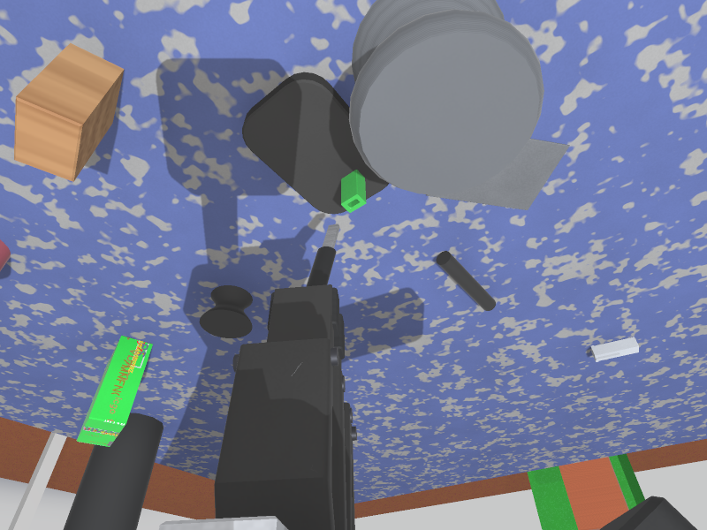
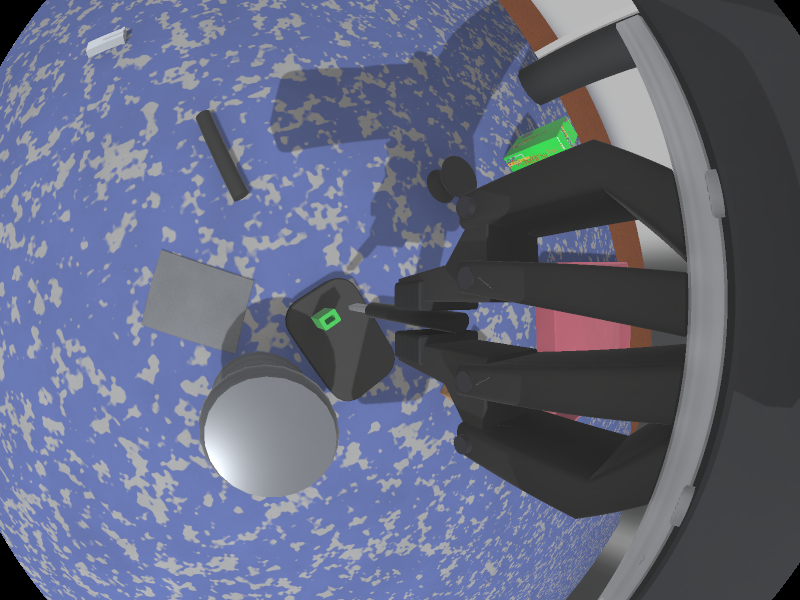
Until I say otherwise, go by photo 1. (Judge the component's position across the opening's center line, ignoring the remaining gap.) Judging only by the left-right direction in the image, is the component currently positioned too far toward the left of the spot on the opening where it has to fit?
Yes

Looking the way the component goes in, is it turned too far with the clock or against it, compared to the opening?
With it

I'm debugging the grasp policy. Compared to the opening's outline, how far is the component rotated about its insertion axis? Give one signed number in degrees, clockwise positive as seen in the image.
19°

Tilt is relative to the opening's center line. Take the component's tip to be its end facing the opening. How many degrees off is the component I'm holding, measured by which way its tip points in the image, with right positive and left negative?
10°

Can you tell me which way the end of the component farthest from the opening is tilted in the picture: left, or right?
Left

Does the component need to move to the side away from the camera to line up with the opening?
No

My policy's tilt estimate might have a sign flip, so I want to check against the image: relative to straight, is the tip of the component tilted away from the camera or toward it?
The tip is tilted away from the camera.

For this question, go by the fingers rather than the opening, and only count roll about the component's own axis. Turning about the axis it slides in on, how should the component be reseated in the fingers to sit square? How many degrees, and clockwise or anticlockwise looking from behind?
14 degrees clockwise

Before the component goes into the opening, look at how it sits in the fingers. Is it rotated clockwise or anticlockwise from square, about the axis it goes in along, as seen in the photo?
It's rotated anticlockwise from square.

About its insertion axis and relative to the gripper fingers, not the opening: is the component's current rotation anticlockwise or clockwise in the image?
anticlockwise
